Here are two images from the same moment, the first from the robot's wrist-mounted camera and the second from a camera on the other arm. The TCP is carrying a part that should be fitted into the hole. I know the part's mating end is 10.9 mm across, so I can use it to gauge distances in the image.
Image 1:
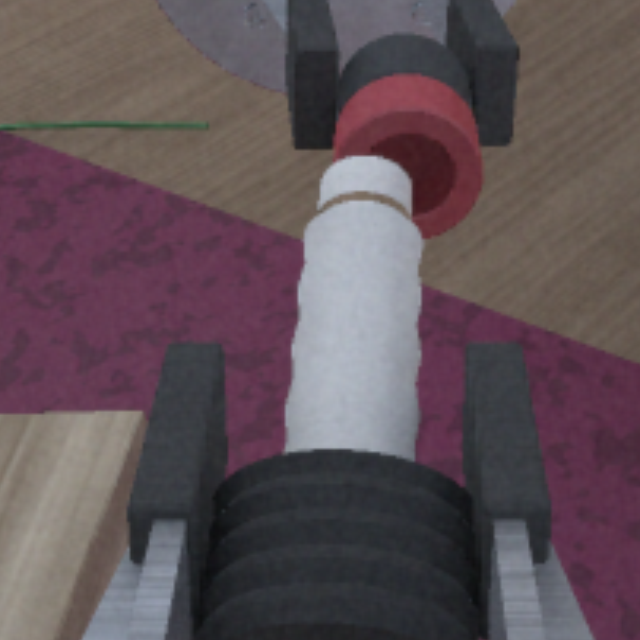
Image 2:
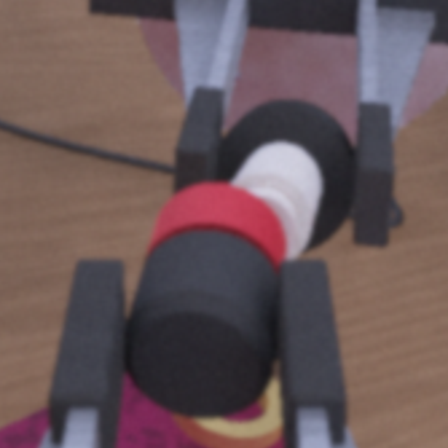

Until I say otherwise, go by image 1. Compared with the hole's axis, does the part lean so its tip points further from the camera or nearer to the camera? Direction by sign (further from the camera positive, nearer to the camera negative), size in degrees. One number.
-22
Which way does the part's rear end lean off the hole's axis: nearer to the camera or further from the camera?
further
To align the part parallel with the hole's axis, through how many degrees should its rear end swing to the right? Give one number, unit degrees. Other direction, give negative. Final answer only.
3
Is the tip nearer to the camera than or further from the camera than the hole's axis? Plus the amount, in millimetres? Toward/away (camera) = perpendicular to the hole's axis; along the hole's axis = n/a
0 mm
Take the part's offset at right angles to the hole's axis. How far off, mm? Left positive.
5 mm
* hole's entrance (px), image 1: (408,176)
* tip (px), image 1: (366,184)
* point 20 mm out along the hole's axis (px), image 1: (413,272)
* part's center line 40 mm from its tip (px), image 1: (345,525)
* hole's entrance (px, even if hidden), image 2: (220,239)
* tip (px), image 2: (258,233)
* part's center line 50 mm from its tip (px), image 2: (287,169)
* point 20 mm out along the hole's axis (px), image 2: (235,161)
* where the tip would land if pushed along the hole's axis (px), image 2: (257,242)
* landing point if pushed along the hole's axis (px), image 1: (366,175)
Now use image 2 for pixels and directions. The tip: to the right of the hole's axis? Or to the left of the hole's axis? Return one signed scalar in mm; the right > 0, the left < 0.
5
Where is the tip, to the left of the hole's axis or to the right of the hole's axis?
right
